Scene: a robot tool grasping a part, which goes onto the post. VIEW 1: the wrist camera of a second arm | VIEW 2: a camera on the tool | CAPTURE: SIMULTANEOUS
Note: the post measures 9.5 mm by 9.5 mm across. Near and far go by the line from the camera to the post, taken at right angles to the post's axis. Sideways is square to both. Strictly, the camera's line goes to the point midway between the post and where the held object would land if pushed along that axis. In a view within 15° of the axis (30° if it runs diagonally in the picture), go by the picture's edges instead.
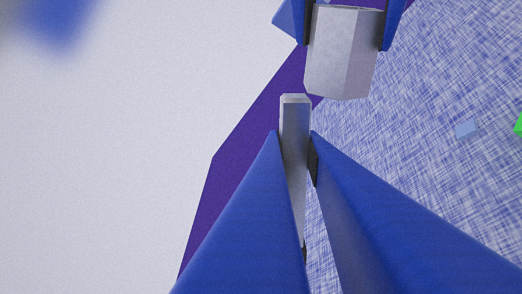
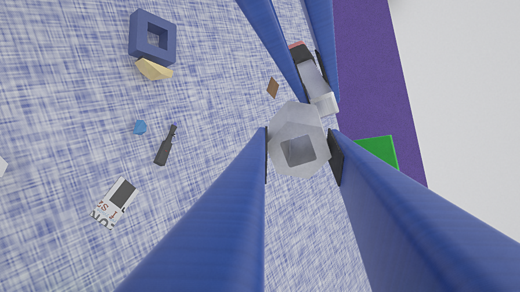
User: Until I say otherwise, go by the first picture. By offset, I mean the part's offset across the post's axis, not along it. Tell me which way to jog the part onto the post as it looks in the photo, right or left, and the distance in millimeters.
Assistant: Left, 12 millimeters
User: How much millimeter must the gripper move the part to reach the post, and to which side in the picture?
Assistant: 12 mm to the left
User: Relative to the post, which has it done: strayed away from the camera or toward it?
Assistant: away
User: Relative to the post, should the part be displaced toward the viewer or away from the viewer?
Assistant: Toward the viewer
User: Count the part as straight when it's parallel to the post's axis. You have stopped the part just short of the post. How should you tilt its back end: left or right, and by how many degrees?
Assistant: Left, 4°
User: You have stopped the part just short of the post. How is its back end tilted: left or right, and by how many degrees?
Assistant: Right, 4°
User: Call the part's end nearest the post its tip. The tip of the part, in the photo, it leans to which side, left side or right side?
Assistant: left
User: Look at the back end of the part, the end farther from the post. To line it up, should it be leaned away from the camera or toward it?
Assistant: Away
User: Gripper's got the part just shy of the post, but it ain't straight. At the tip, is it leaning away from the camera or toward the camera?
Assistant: Away
